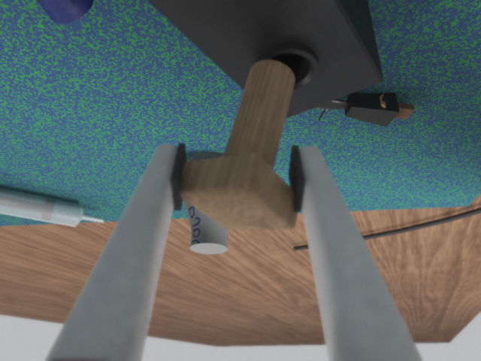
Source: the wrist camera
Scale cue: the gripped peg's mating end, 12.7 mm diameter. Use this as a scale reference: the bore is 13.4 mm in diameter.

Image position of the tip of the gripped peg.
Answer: (272, 74)
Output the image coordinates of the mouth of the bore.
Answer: (286, 72)
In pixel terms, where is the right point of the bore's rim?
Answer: (310, 71)
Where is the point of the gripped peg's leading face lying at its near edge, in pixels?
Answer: (272, 60)
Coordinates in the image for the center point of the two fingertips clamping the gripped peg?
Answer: (238, 158)
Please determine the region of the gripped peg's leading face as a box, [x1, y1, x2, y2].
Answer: [254, 59, 291, 87]
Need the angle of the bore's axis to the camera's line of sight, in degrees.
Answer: 48.0°
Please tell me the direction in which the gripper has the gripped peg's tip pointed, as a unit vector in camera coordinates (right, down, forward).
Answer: [0.25, -0.87, 0.44]
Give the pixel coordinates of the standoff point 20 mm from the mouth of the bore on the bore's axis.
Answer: (290, 130)
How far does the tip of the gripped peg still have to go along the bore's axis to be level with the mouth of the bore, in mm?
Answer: 3.5 mm
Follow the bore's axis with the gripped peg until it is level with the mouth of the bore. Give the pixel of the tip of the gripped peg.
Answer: (272, 64)
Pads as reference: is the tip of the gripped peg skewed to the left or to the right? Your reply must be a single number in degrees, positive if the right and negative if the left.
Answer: 13.7
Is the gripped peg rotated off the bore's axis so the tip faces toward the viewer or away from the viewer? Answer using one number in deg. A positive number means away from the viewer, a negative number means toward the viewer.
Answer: 1.8
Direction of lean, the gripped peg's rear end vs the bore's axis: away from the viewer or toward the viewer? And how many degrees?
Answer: toward, 1.8°
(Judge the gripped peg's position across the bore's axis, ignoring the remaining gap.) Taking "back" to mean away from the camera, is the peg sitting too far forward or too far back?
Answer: too far forward
